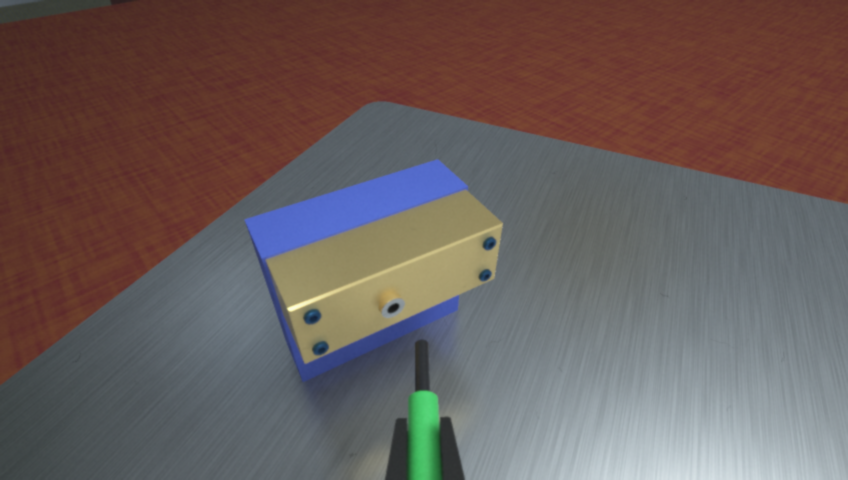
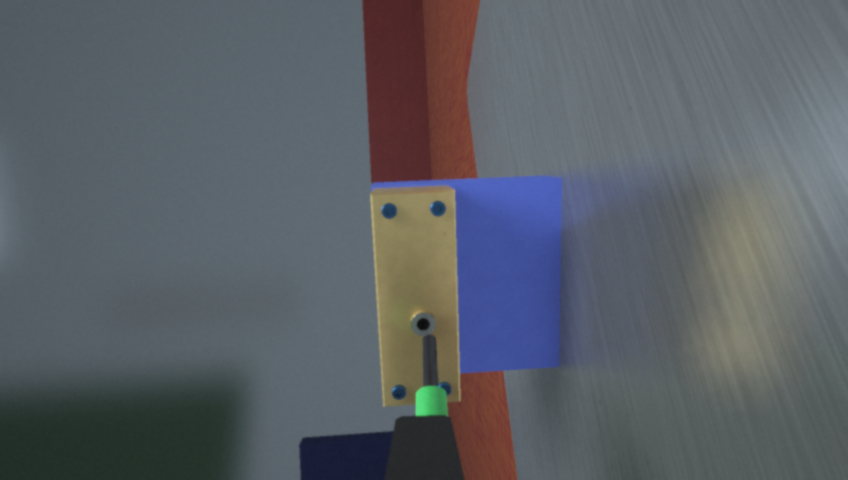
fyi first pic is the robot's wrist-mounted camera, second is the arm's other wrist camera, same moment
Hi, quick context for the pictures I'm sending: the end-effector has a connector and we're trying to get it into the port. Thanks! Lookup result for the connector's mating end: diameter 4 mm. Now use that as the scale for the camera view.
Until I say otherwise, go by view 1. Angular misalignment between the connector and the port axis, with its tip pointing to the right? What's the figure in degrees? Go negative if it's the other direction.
26
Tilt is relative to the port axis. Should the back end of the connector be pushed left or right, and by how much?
Right, 26°
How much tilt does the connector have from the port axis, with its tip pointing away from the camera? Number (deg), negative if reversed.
13
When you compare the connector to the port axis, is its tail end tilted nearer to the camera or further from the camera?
Nearer
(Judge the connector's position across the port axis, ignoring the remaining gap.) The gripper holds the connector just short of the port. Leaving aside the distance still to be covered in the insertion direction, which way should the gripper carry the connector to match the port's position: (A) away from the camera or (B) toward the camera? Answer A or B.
B
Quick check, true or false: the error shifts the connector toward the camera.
False
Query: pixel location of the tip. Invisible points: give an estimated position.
[421, 342]
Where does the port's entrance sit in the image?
[393, 308]
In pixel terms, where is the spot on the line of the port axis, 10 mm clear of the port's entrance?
[409, 331]
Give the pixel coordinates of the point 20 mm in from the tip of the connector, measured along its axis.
[423, 406]
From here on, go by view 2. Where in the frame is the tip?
[429, 337]
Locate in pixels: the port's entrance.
[423, 324]
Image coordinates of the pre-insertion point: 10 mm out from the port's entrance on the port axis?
[425, 336]
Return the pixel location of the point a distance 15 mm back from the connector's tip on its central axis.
[430, 384]
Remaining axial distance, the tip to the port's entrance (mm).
15 mm
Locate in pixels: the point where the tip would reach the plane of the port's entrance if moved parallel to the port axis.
[425, 319]
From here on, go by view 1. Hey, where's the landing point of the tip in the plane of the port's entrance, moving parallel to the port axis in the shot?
[398, 307]
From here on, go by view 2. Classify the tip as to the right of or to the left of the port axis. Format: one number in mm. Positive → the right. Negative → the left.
1
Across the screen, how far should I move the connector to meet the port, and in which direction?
1 mm to the left
